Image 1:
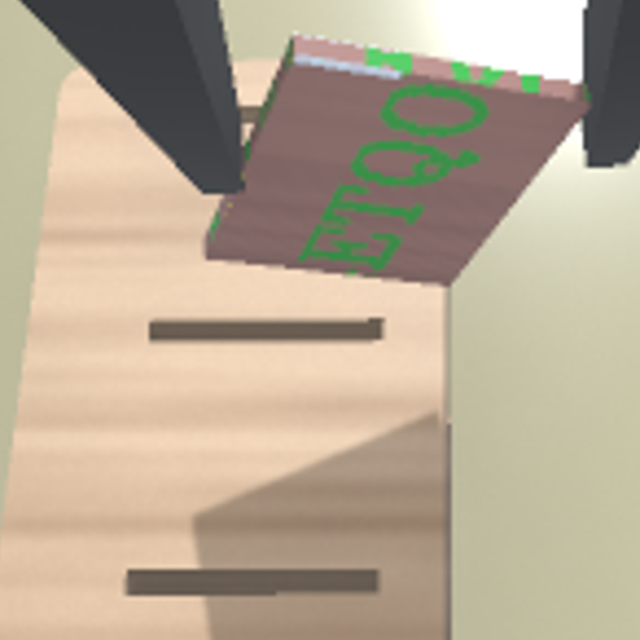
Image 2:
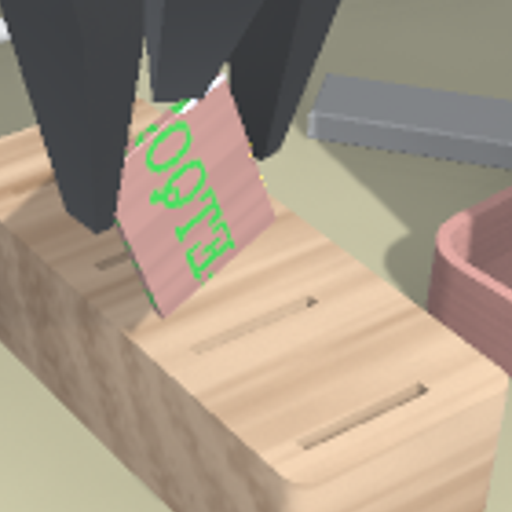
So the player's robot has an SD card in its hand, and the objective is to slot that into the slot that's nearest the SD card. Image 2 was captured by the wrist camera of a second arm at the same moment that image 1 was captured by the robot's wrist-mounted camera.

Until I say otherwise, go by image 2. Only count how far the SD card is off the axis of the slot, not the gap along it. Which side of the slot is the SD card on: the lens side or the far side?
the lens side
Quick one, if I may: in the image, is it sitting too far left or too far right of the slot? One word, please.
left
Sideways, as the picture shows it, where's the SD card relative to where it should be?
Too far left
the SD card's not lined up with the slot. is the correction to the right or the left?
to the right
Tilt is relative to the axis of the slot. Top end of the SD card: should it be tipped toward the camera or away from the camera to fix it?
away
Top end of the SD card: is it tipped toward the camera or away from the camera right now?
toward
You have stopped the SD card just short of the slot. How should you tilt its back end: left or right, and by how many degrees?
Right, 17°
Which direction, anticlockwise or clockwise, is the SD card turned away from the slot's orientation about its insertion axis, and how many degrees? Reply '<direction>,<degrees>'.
anticlockwise,4
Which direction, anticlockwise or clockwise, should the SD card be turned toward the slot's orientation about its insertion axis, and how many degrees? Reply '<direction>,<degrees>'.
clockwise,4
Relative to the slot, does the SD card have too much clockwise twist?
No.
